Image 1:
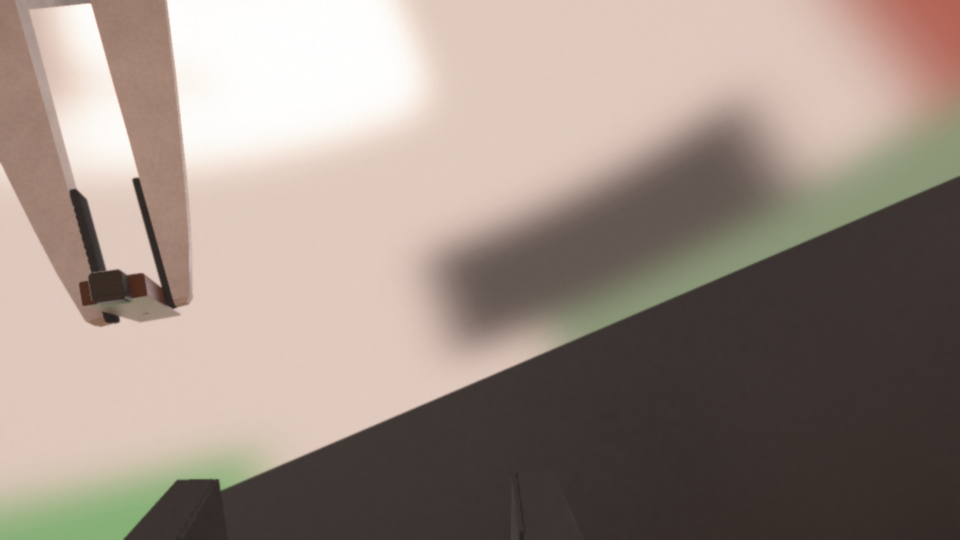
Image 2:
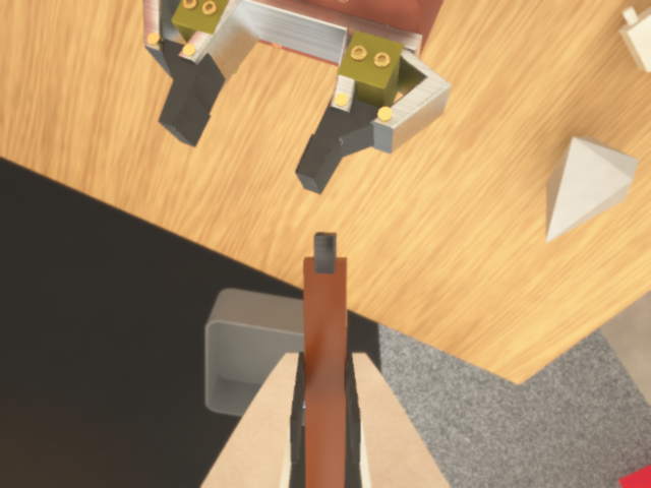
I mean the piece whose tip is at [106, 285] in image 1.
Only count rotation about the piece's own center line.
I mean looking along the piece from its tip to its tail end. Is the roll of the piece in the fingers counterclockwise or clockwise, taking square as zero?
Clockwise
